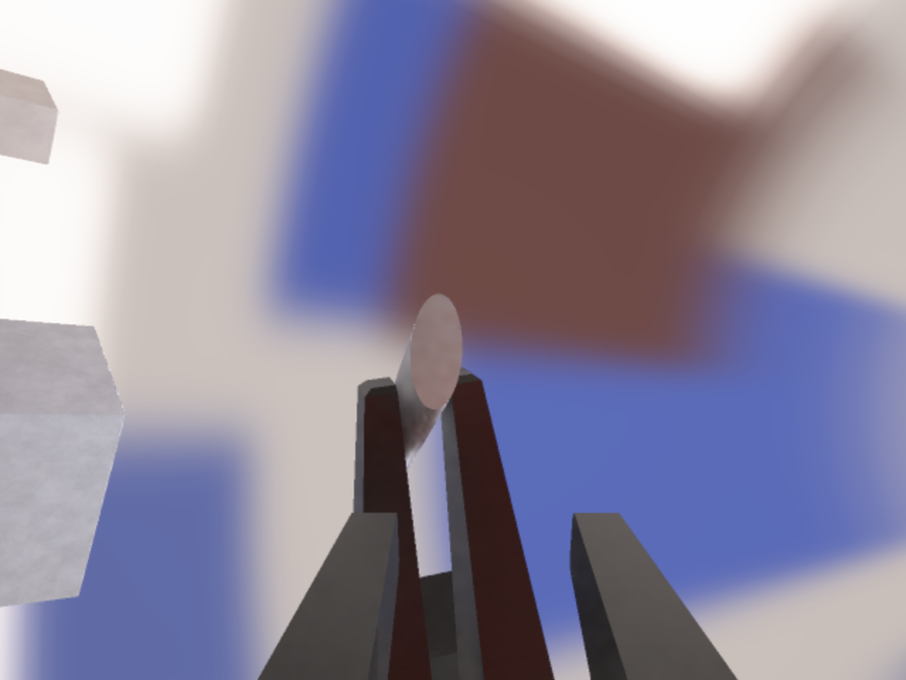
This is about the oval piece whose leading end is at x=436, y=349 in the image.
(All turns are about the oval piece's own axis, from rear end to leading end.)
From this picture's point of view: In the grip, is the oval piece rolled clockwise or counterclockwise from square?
Clockwise
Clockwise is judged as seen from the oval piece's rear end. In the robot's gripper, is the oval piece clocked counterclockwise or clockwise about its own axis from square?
Counterclockwise
